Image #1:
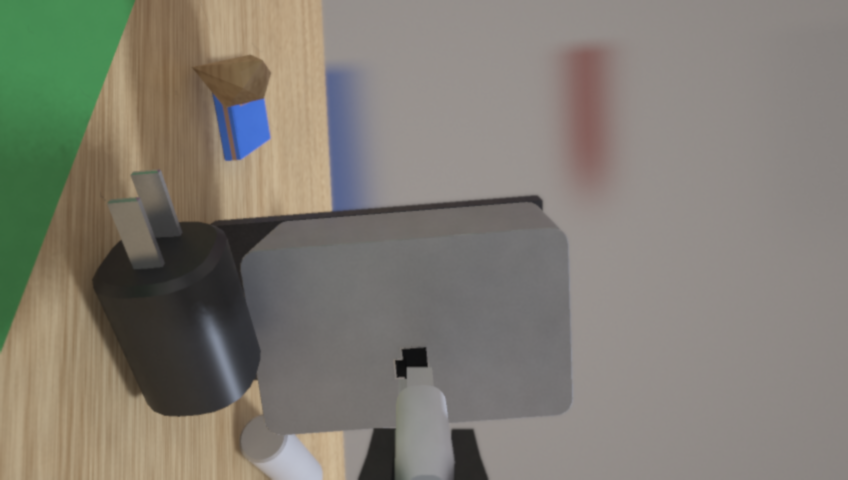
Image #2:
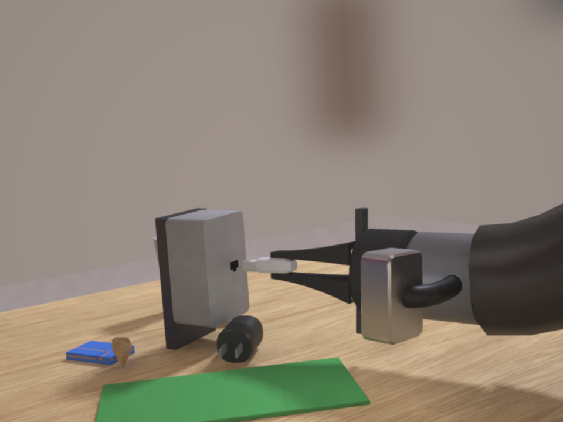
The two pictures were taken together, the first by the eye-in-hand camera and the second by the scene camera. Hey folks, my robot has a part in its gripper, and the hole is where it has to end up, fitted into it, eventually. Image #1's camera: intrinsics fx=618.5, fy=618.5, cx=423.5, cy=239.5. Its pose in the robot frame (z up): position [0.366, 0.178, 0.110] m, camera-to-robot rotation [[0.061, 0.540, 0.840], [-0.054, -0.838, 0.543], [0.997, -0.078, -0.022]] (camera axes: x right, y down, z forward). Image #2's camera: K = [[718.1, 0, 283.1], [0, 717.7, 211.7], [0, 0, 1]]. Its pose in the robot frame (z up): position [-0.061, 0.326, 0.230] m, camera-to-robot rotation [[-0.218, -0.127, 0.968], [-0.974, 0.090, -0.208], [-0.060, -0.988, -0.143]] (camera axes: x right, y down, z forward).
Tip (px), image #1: (419, 387)
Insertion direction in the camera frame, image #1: [0.00, -0.23, 0.97]
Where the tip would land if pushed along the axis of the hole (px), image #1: (419, 367)
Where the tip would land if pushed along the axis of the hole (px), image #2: (234, 263)
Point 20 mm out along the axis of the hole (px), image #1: (414, 401)
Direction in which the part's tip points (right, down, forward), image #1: [-0.03, -0.23, 0.97]
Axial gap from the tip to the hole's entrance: 12.3 mm
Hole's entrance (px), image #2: (234, 264)
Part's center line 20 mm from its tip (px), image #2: (266, 264)
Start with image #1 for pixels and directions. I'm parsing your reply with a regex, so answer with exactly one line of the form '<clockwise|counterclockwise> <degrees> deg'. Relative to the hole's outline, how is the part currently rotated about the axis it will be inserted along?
clockwise 5 deg
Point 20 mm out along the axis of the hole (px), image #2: (253, 266)
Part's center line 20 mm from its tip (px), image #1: (421, 426)
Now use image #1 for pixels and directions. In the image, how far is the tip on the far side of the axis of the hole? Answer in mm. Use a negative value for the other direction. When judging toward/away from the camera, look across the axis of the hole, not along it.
-0.2
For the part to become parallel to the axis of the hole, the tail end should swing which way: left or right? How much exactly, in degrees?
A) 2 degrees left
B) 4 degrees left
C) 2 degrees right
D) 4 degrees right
A
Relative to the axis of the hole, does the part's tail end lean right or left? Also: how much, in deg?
2 degrees right
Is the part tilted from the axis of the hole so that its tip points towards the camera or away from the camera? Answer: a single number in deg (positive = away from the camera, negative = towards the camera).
0
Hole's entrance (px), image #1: (415, 367)
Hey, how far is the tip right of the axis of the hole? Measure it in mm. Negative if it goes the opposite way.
1.1
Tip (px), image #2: (246, 264)
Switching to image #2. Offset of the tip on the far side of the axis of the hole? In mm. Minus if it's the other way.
-0.3
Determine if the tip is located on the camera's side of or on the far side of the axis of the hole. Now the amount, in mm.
0.3 mm to the camera's side
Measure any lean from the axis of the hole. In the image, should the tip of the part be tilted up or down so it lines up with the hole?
up
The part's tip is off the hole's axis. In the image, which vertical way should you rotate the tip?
Up
